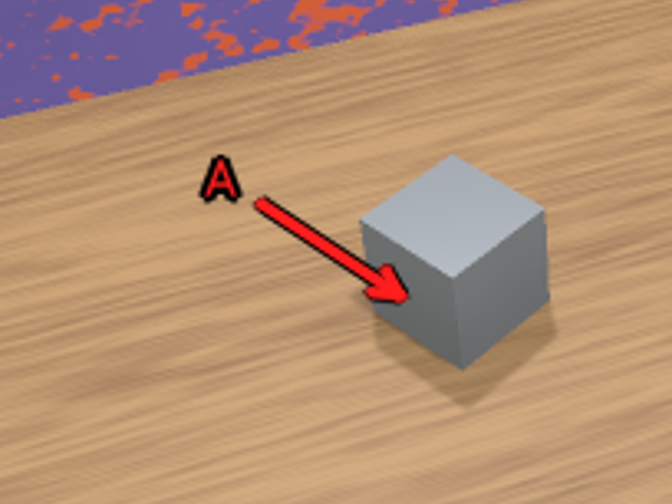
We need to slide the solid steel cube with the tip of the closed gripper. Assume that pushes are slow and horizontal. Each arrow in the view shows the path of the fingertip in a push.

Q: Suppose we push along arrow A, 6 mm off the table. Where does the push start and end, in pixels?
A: From (261, 203) to (400, 295)

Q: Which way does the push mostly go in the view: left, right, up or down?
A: right

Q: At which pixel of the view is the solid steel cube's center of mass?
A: (457, 261)

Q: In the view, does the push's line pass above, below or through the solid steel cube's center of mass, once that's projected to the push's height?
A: Below it

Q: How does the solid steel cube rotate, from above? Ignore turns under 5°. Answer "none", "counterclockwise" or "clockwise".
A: counterclockwise
